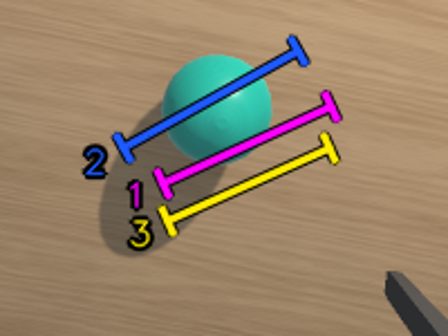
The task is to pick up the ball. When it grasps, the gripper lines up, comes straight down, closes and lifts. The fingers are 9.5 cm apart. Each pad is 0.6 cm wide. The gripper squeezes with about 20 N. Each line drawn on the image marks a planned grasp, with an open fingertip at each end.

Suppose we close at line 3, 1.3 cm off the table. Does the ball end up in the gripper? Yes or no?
No
